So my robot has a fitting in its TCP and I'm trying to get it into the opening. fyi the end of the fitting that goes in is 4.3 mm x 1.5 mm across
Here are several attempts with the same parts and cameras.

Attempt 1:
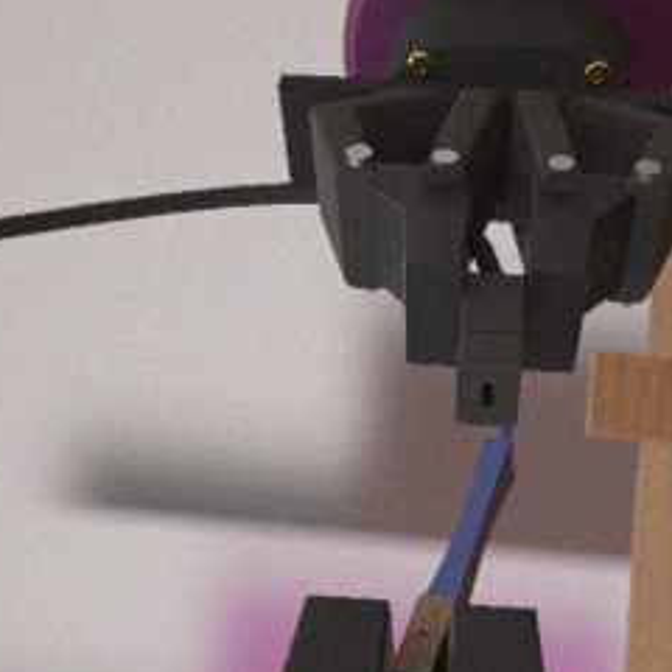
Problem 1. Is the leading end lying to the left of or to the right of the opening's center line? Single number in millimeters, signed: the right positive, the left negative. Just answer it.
3.5

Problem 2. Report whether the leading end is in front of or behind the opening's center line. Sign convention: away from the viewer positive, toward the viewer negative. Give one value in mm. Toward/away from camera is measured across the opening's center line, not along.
-0.1

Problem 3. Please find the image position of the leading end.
(507, 434)

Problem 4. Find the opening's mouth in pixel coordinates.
(487, 395)

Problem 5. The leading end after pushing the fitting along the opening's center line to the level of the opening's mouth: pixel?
(509, 396)

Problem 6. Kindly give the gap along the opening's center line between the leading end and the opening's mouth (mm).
8.8

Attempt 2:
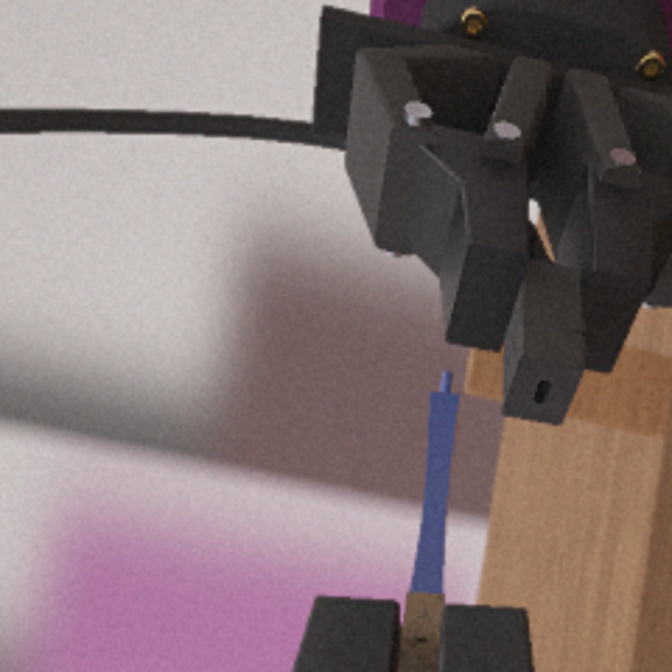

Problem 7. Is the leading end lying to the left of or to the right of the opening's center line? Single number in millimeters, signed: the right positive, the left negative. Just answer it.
-14.4

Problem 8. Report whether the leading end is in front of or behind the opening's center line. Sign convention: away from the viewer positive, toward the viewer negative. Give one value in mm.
-6.4

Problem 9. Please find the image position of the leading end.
(447, 380)

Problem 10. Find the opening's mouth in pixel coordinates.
(542, 392)

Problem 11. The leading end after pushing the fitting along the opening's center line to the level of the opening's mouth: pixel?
(449, 357)

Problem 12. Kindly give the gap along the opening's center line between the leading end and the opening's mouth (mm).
4.9

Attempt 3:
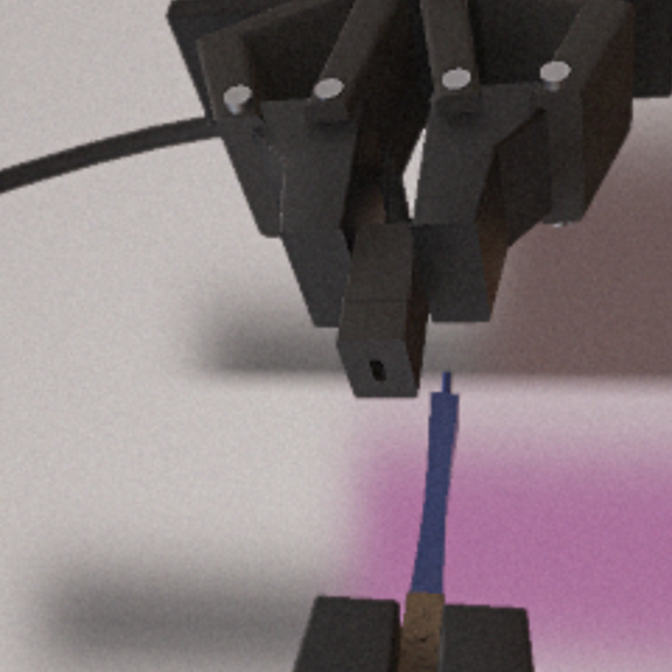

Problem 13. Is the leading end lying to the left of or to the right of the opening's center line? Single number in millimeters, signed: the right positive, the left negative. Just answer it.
10.3

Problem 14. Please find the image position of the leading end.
(447, 380)

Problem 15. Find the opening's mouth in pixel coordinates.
(378, 370)

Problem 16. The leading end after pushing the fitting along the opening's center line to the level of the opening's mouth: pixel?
(448, 375)

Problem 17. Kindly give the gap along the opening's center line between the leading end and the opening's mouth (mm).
0.9

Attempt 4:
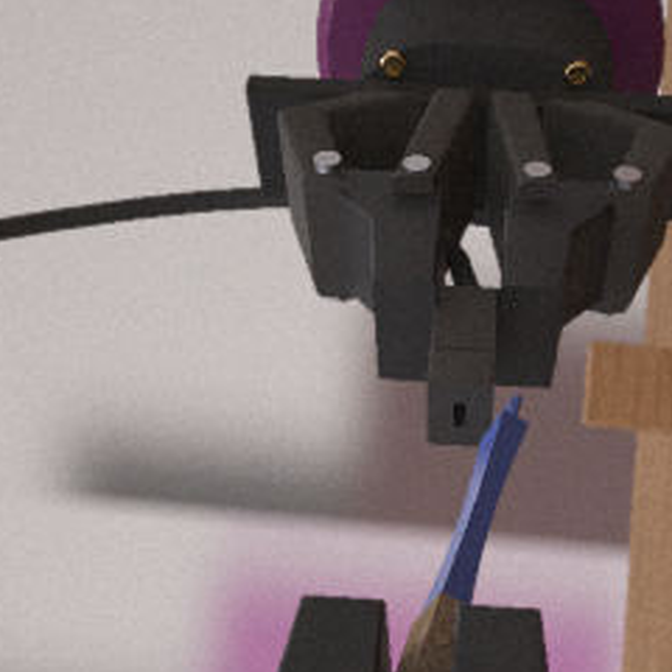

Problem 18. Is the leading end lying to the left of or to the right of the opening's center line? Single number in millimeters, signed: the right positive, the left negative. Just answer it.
8.1

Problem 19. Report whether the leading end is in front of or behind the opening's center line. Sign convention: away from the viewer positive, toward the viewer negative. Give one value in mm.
-3.8

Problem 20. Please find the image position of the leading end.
(514, 403)

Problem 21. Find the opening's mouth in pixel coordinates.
(459, 415)

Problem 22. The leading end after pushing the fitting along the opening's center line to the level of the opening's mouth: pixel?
(514, 399)

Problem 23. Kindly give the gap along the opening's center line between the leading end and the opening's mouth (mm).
0.9

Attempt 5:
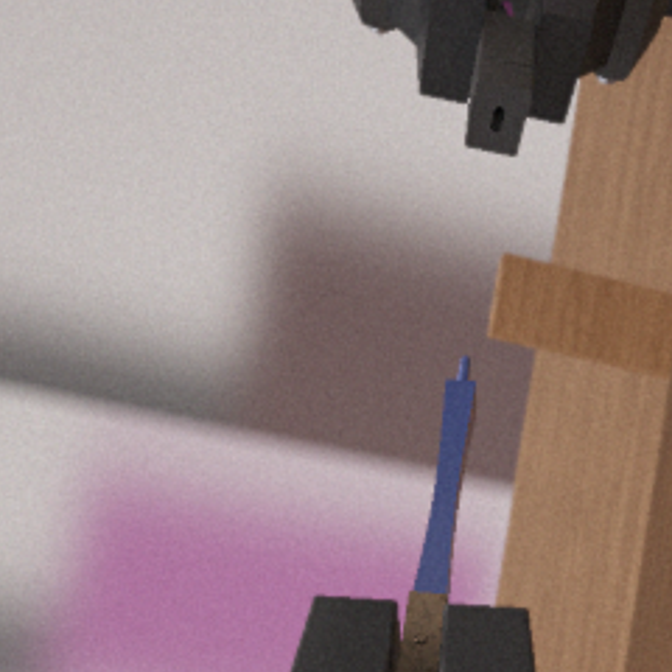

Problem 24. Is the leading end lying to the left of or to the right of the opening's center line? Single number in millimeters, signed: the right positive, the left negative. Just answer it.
-2.2

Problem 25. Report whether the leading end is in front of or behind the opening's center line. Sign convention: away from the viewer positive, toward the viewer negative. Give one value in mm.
-2.4

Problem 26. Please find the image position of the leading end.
(466, 365)

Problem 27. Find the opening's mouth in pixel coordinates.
(497, 119)

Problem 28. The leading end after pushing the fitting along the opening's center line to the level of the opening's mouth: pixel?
(486, 105)

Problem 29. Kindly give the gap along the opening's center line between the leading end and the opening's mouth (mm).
64.9

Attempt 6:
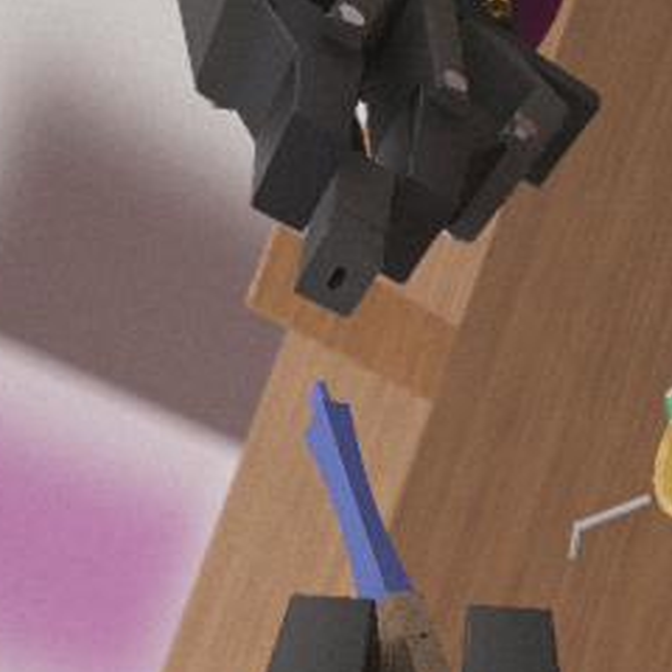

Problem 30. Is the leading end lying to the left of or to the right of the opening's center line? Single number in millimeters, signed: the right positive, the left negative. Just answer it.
0.0

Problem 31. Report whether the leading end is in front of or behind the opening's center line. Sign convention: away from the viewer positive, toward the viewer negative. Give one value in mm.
0.0

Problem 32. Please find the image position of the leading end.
(316, 390)

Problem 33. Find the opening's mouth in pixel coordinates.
(337, 279)

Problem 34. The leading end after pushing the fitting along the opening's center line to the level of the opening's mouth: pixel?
(337, 278)

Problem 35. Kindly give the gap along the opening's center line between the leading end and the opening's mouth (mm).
24.5

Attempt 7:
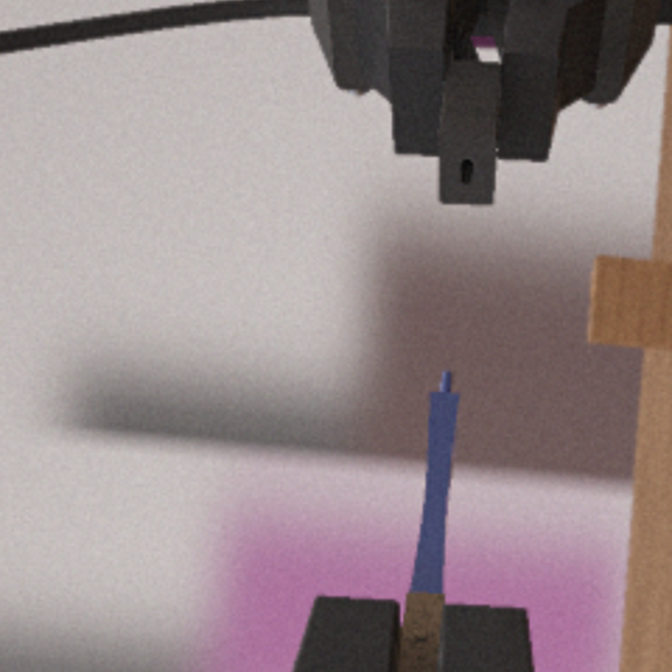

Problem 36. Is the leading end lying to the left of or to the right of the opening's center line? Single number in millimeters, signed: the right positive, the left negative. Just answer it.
0.0

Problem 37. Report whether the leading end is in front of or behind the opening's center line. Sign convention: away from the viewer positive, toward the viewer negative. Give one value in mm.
0.0

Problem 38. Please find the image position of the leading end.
(447, 380)

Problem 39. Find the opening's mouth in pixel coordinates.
(466, 171)

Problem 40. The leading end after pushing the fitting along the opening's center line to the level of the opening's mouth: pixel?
(466, 171)

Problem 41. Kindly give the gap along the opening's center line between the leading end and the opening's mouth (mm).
50.2

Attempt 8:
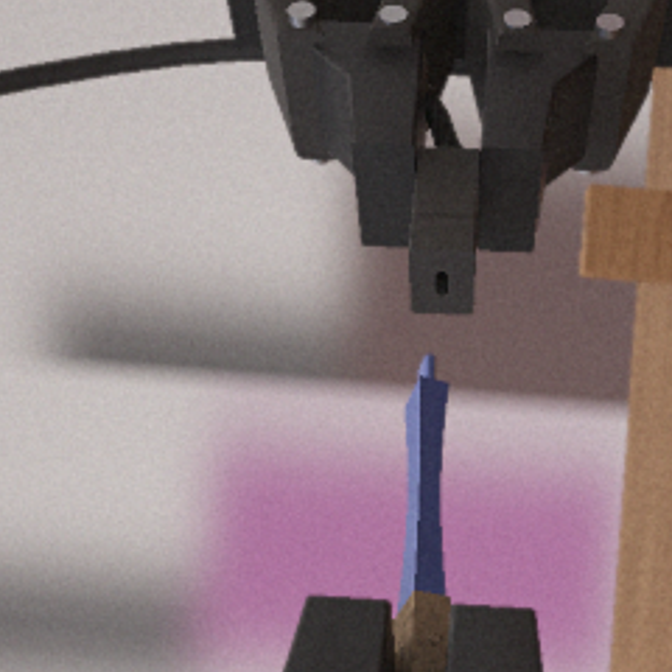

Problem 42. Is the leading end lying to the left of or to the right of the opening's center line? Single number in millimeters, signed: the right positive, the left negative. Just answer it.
-1.3

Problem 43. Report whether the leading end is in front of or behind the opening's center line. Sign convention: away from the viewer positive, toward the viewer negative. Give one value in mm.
-2.6

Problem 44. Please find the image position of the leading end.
(427, 362)

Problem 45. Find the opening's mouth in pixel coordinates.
(441, 283)

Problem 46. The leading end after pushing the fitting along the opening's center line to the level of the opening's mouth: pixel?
(434, 269)

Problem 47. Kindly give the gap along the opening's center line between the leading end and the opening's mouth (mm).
18.5
